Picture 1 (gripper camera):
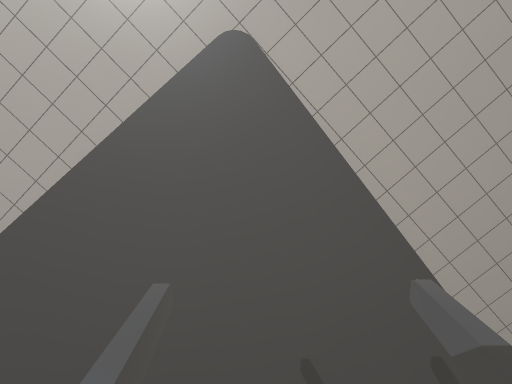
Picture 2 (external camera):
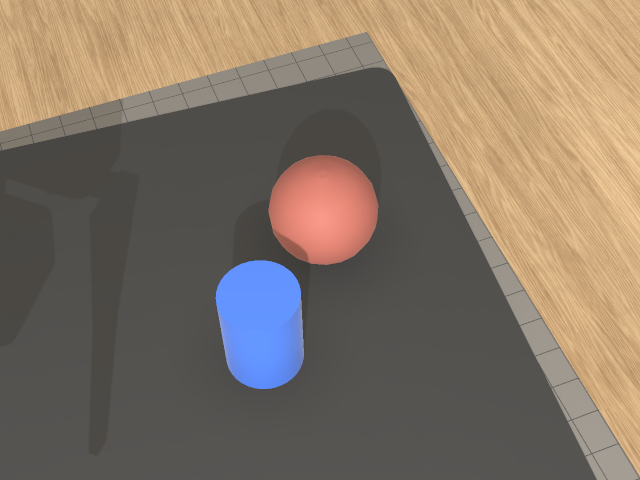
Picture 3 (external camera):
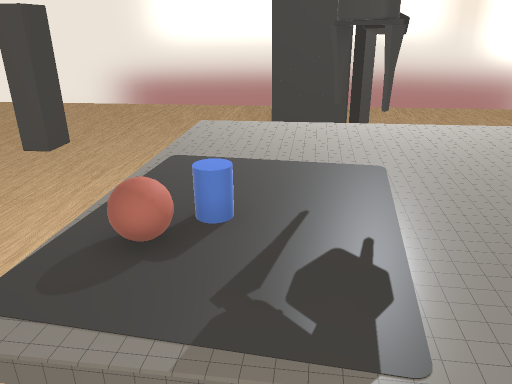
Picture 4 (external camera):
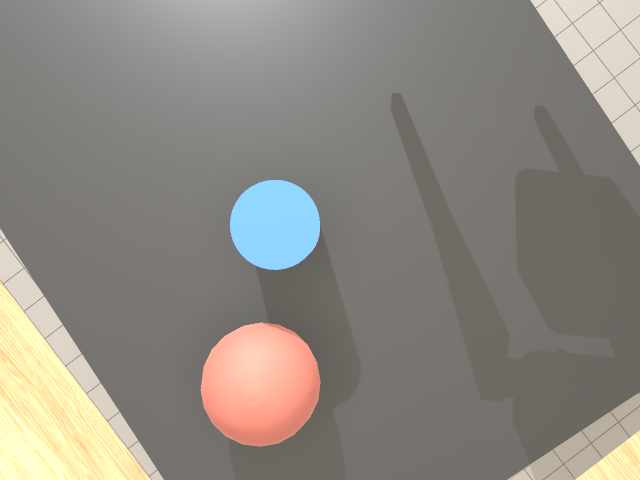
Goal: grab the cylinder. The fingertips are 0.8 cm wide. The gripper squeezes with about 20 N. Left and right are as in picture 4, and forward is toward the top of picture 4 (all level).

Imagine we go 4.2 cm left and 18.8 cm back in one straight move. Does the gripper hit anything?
No
